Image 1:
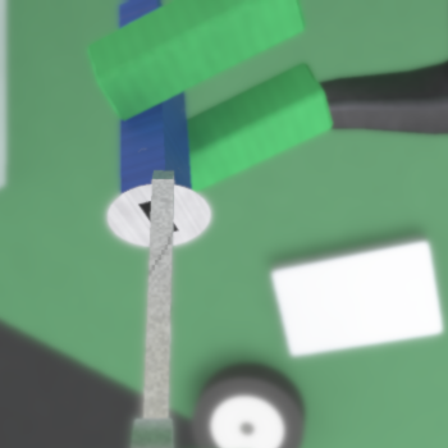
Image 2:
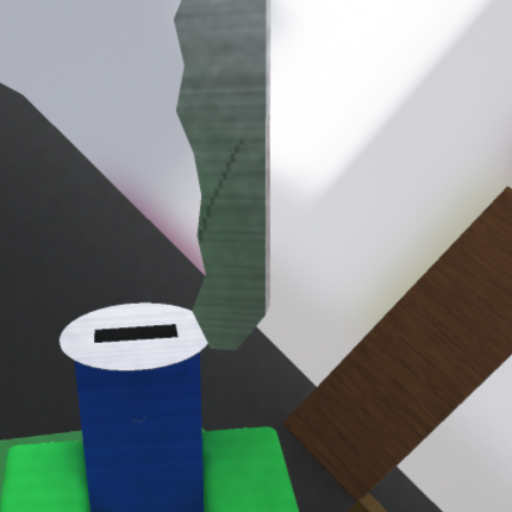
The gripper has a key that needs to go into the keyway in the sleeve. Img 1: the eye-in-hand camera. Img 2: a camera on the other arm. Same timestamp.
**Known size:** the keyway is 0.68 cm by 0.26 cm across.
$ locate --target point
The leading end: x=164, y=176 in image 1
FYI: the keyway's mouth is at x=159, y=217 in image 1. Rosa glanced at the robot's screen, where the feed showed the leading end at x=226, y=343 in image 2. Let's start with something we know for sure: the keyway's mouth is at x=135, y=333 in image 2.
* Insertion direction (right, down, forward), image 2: [0.05, 0.92, 0.39]
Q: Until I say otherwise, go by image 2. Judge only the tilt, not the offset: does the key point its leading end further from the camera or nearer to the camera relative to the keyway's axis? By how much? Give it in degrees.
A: Nearer, 4°
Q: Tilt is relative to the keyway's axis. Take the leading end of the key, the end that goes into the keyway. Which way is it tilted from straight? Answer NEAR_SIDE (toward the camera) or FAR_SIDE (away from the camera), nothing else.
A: NEAR_SIDE
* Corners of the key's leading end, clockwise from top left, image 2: x=217, y=337, x=241, y=339, x=235, y=350, x=210, y=348
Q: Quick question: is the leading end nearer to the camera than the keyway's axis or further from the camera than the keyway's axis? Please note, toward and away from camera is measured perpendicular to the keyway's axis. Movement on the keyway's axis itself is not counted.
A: Nearer
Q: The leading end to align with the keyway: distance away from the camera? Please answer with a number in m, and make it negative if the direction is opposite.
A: 0.0029
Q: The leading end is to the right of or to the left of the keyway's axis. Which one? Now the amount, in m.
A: Right, 0.0072 m
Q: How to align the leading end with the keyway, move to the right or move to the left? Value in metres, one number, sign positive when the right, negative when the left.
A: -0.0072
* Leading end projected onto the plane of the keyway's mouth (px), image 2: x=226, y=346
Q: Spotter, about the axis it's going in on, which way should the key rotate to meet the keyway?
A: Counterclockwise
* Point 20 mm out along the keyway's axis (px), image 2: x=118, y=80
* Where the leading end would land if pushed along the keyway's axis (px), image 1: x=164, y=174
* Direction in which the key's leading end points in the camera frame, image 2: [0.05, 0.94, 0.33]
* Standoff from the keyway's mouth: 0.0002 m
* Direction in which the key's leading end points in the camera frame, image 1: [0.01, -0.88, 0.47]
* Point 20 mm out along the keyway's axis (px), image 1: x=165, y=369
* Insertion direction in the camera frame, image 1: [-0.05, -0.87, 0.49]
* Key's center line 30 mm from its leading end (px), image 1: x=156, y=437
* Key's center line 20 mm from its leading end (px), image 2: x=220, y=74
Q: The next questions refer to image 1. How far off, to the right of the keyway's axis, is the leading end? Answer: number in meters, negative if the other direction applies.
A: 0.0008
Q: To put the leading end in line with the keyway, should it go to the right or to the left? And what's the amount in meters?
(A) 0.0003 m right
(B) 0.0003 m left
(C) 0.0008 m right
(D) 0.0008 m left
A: D
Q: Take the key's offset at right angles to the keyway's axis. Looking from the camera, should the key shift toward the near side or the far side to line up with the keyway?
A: Far side
